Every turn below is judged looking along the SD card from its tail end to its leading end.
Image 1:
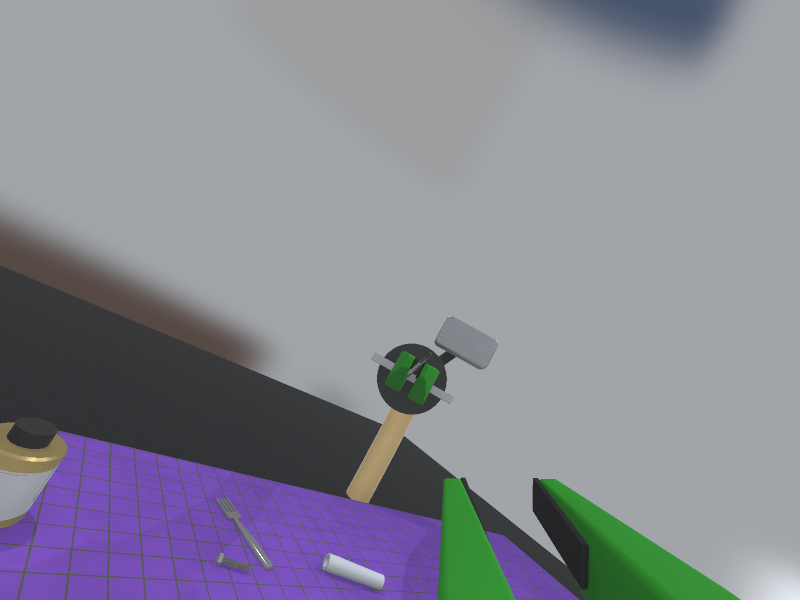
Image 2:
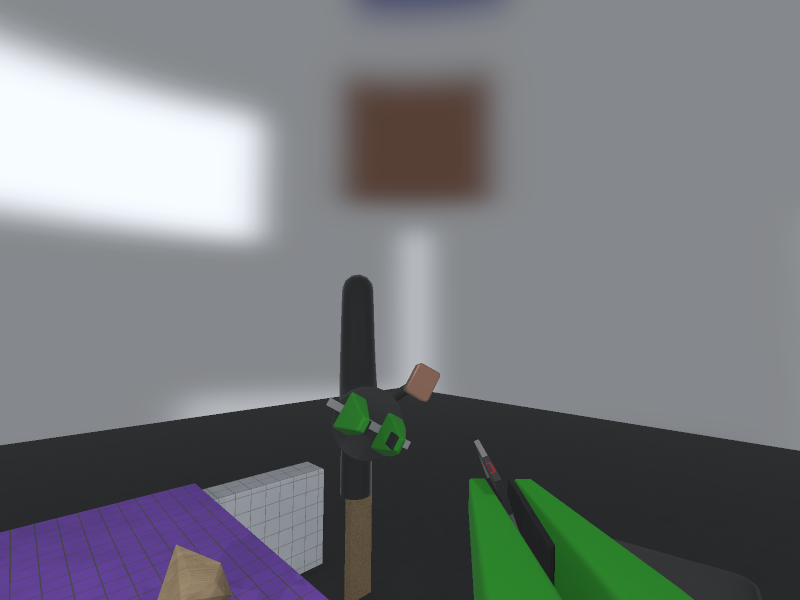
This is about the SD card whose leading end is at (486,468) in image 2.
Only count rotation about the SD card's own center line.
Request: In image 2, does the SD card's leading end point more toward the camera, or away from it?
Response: Away

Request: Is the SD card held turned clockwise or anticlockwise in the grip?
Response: Anticlockwise

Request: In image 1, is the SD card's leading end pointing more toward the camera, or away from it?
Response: Toward
